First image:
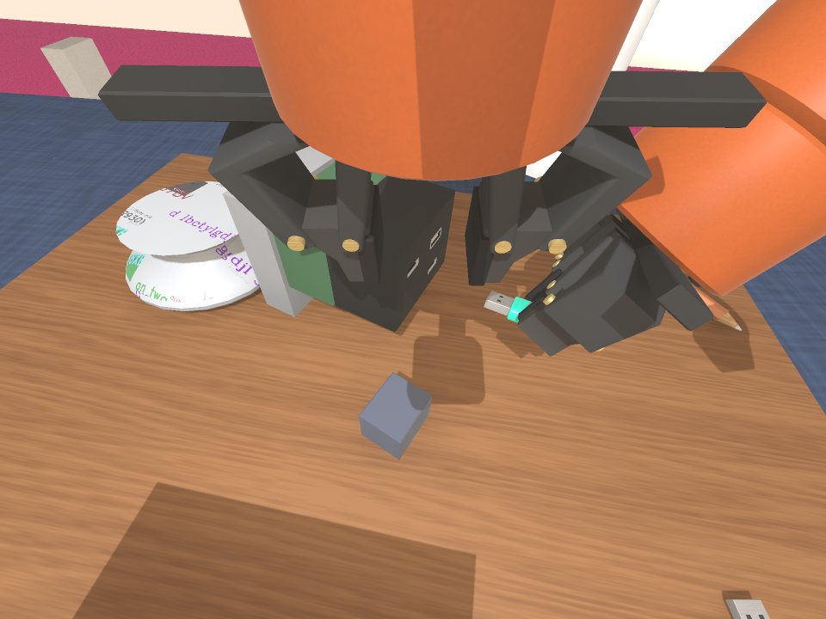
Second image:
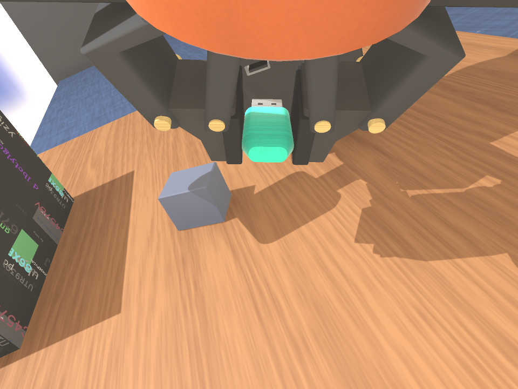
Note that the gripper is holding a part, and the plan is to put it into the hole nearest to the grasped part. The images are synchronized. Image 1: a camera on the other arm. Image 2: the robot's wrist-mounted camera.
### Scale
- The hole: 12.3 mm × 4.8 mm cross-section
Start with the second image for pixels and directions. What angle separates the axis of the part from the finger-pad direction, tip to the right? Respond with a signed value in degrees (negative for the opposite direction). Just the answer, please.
0
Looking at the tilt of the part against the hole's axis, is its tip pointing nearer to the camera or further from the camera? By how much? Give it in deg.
Further, 1°
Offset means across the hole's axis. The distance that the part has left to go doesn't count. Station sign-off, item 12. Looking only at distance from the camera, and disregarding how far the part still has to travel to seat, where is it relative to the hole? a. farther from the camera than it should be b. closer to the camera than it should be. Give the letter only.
a
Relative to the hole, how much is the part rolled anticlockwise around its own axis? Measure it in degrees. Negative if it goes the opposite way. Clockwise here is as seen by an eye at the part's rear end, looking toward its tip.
-20
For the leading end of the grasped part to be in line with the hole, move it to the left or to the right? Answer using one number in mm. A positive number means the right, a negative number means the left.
-4.1
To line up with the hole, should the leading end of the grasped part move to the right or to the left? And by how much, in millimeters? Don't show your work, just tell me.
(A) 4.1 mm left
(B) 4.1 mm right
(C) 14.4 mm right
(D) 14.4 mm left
A
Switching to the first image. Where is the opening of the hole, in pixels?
(413, 267)
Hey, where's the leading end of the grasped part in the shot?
(487, 298)
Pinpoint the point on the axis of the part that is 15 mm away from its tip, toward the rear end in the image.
(517, 309)
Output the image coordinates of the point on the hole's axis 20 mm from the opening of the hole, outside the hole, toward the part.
(449, 281)
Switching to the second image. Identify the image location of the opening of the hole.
(257, 67)
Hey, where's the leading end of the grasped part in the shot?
(266, 104)
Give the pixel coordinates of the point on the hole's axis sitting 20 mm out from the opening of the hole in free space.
(257, 80)
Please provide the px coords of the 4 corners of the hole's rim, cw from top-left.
(244, 66), (267, 58), (270, 67), (247, 76)
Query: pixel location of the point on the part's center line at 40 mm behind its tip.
(267, 150)
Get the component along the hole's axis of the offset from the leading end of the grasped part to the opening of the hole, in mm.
40.1 mm
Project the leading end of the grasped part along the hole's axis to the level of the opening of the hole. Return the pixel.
(265, 73)
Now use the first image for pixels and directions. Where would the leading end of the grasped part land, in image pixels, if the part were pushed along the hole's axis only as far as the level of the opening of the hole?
(415, 270)
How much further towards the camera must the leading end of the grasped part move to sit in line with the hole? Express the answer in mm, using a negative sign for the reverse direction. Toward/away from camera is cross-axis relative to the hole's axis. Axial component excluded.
5.2
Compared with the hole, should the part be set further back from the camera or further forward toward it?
Further forward
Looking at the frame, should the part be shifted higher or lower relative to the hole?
Higher
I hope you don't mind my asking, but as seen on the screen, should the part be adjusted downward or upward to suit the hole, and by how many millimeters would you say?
Upward, 1.0 mm
